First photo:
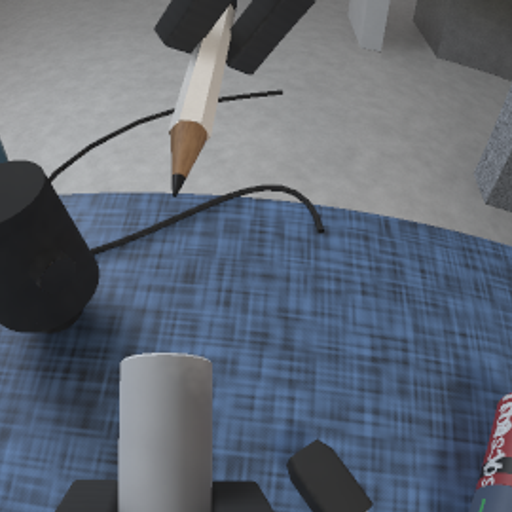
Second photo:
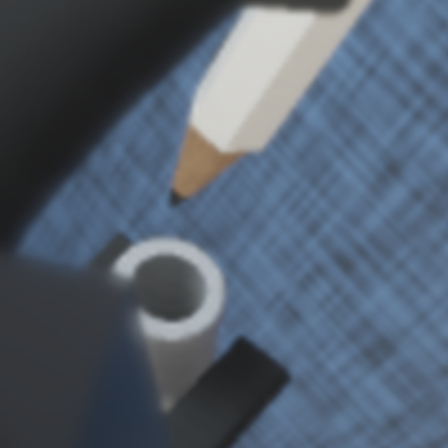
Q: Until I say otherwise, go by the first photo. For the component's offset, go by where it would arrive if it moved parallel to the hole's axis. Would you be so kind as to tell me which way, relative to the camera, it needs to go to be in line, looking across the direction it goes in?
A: Away from the camera

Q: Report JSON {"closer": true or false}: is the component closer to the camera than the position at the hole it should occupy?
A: {"closer": true}

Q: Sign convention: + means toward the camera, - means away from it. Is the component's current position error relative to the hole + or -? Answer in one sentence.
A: The error is +.

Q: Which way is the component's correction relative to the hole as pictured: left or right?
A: Left

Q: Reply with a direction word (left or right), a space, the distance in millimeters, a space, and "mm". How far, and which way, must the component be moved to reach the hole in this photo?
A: left 1.0 mm

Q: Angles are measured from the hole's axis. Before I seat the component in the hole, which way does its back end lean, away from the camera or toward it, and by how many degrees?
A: Away from the camera, by 14 degrees.

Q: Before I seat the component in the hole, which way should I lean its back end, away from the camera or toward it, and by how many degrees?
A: Toward the camera, by 14 degrees.

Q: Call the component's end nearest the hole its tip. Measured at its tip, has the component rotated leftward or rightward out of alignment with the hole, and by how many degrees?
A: Leftward, 9°
